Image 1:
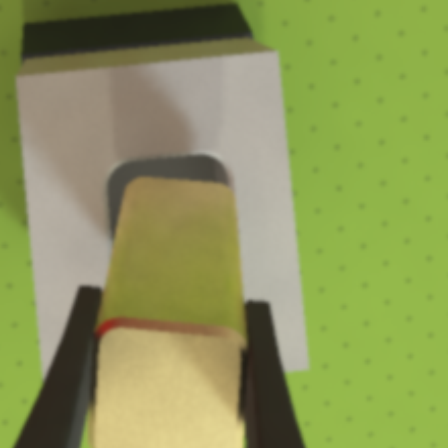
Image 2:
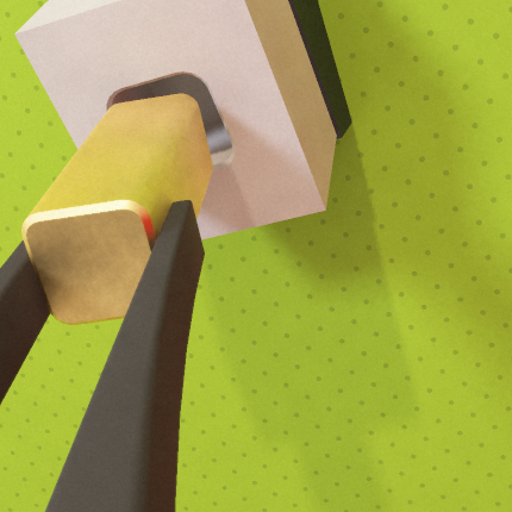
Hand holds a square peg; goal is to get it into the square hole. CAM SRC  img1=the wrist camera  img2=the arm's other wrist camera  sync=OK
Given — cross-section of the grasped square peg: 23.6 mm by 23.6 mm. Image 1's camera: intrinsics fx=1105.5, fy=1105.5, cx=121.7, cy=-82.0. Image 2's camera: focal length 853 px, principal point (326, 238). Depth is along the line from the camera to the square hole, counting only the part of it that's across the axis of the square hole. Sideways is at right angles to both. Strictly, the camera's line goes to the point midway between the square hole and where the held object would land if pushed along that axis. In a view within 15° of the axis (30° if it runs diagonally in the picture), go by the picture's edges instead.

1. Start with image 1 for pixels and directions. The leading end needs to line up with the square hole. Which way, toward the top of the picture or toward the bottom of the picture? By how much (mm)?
Up, 1 mm
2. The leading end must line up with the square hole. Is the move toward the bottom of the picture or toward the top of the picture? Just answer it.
Up
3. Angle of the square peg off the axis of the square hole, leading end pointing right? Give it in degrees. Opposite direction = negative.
6.3
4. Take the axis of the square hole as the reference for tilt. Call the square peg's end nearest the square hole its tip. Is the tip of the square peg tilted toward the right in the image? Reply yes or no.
yes
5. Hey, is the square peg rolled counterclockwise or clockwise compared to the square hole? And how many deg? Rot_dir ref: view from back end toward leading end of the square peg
Clockwise, 8.9°
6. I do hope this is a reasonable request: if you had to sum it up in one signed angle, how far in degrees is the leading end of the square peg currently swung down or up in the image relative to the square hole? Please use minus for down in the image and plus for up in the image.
+7.6°
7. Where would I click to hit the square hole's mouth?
(171, 220)
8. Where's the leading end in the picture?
(177, 232)
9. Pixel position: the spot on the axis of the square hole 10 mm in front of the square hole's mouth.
(175, 231)
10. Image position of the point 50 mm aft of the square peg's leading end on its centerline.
(170, 345)
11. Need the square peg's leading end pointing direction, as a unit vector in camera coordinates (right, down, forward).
[0.07, -0.09, 0.99]
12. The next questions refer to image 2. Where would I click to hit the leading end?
(160, 141)
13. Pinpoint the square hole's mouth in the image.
(171, 130)
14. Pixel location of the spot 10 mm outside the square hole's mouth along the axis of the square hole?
(162, 148)
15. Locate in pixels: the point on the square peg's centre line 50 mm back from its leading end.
(117, 227)
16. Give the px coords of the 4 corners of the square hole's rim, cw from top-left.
(102, 97), (198, 69), (238, 161), (147, 184)
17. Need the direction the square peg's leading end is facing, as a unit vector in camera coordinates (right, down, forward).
[0.00, -0.44, 0.90]
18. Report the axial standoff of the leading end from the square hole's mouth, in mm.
8 mm
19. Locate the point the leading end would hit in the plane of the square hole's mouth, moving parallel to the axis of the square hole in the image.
(168, 127)
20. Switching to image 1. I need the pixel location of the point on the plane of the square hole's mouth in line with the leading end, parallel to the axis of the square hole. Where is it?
(174, 223)
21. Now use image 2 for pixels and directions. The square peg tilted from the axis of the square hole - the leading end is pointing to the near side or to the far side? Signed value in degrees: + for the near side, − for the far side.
-9.9
